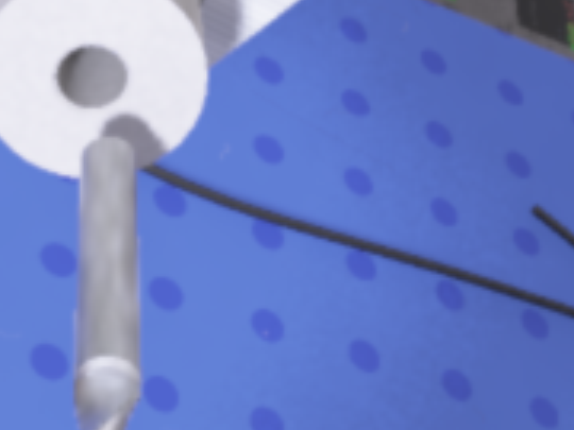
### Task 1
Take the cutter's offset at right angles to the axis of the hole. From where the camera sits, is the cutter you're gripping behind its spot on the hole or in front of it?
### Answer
Behind
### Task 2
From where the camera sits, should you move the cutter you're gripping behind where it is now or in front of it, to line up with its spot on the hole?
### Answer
In front
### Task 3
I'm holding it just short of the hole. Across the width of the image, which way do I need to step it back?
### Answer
To the left.
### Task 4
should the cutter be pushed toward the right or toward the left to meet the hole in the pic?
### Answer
toward the left
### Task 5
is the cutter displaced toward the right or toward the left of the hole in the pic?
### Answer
toward the right
